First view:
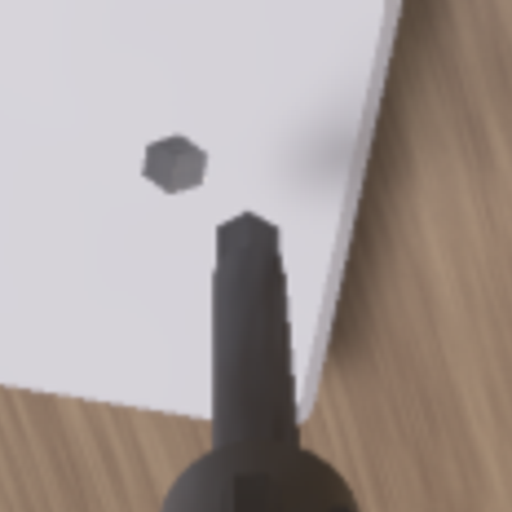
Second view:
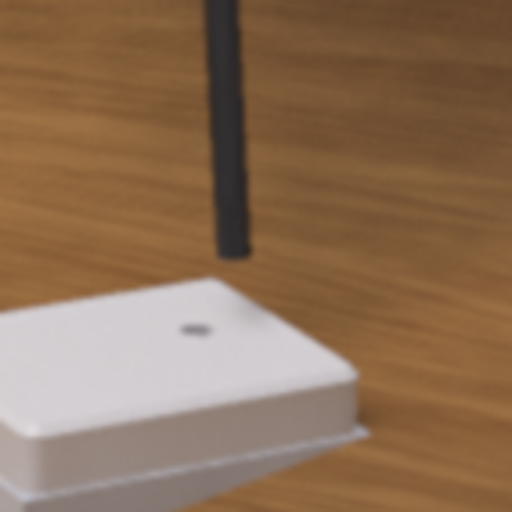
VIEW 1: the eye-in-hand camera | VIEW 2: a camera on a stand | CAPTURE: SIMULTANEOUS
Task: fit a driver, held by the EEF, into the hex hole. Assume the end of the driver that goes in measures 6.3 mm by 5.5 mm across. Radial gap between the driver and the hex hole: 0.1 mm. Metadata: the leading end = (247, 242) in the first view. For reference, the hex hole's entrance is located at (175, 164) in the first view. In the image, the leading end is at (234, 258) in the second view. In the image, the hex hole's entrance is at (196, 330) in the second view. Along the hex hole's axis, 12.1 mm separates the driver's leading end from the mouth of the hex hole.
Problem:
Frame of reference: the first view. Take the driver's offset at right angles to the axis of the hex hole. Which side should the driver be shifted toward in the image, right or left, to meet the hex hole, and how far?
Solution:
Left, 7.2 mm
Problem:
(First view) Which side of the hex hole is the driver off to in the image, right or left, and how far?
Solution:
Right, 7.2 mm
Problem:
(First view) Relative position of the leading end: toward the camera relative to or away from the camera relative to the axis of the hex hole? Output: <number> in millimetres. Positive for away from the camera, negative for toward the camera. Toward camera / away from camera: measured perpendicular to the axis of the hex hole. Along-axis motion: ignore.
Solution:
0.3
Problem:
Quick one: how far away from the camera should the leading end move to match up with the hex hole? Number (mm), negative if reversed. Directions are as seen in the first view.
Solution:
-0.3
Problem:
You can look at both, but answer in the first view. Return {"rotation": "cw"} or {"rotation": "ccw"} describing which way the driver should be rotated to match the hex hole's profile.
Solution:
{"rotation": "cw"}
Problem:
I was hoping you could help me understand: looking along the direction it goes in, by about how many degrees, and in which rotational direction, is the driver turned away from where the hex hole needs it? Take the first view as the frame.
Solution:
8° counterclockwise
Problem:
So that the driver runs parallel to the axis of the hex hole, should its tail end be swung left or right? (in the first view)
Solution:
left
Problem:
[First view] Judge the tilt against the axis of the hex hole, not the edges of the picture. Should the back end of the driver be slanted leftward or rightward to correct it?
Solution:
It should be slanted leftward.
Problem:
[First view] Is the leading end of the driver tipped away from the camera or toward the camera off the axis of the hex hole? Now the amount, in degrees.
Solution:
12° away
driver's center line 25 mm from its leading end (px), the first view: (251, 346)
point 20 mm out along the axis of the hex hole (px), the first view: (160, 278)
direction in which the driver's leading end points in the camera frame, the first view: [0.01, -0.26, 0.97]
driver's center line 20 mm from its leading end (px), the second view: (228, 145)
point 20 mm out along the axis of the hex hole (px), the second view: (200, 222)
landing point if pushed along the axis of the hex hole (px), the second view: (231, 323)
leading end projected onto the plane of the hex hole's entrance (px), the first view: (252, 175)
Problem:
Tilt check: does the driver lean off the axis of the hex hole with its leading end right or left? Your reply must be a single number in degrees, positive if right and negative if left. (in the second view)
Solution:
5
